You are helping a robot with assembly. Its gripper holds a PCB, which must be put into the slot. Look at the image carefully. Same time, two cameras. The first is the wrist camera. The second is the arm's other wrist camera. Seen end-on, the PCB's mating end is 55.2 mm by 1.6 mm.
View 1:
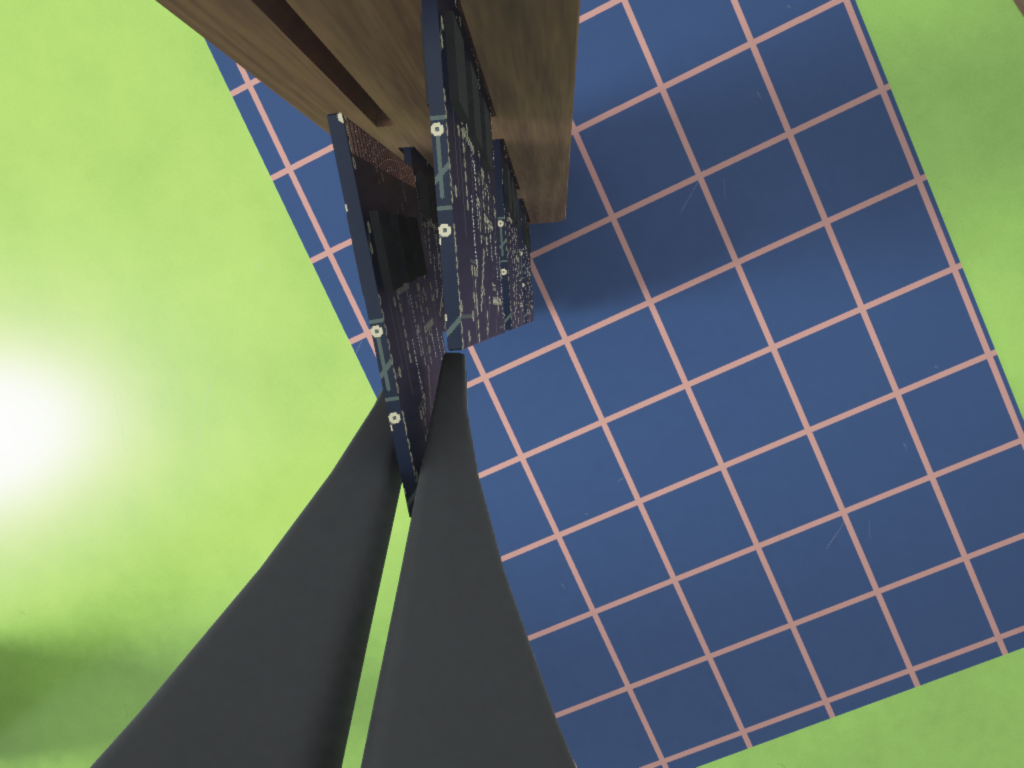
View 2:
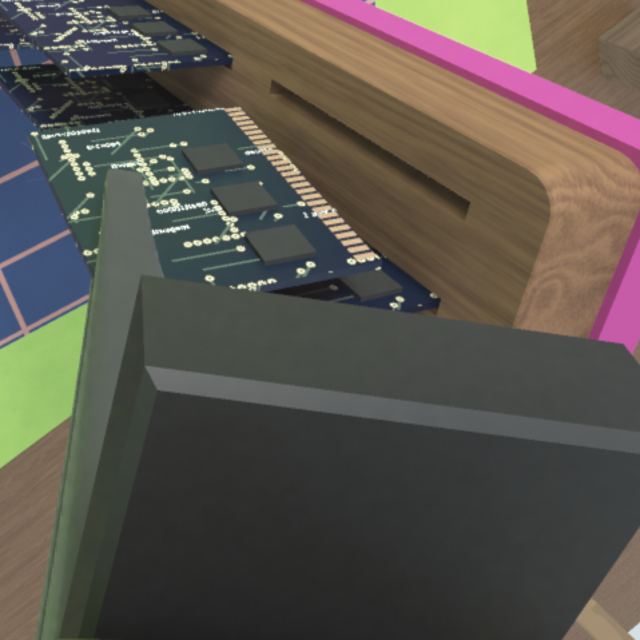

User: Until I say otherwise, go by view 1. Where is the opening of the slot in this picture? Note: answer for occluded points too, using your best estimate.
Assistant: (334, 70)

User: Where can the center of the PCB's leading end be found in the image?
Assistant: (381, 147)

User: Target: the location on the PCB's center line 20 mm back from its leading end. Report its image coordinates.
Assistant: (407, 284)

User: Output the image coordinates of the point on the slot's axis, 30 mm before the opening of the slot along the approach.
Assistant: (353, 280)

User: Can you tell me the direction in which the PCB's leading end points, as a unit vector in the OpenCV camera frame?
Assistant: [-0.15, -0.96, -0.22]

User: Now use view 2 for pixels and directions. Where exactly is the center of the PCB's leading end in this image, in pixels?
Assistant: (301, 176)

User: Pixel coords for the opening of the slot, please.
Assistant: (355, 140)

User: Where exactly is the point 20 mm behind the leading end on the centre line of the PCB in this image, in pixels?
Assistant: (202, 192)

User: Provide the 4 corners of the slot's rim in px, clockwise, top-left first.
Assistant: (271, 79), (470, 202), (464, 221), (269, 94)

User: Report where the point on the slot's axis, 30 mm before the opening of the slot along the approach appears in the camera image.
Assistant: (220, 159)

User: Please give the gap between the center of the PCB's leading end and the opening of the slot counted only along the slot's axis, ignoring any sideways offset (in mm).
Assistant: 11.3

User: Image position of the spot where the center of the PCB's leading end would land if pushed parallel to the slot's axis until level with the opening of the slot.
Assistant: (349, 169)

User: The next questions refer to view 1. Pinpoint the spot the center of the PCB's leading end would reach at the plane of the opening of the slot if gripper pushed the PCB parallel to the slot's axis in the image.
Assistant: (374, 66)

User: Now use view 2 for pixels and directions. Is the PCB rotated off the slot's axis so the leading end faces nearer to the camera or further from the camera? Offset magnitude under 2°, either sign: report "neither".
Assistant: nearer

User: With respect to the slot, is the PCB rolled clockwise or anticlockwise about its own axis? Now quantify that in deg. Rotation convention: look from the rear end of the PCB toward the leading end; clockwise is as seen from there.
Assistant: 4° clockwise

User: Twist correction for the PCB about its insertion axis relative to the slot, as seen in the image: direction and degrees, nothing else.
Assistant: counterclockwise 4°

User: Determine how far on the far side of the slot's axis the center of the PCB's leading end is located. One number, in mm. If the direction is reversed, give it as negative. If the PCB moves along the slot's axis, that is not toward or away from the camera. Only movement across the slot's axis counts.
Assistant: +3.0

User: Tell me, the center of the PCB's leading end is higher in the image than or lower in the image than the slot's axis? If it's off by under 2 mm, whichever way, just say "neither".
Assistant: lower

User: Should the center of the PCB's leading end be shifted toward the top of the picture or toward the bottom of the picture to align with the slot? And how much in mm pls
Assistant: 5.2 mm up
